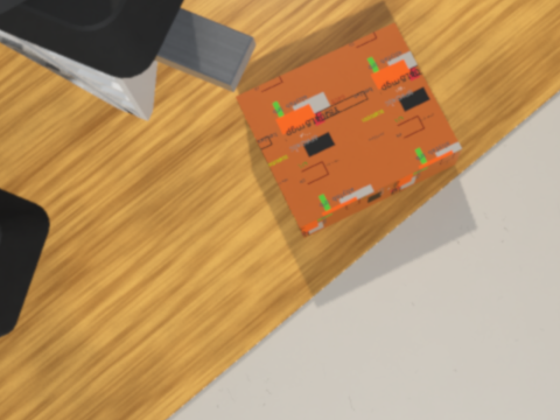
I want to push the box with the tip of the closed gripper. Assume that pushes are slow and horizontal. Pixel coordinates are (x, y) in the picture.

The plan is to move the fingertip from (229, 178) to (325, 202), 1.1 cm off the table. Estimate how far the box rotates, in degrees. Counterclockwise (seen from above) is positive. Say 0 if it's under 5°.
26
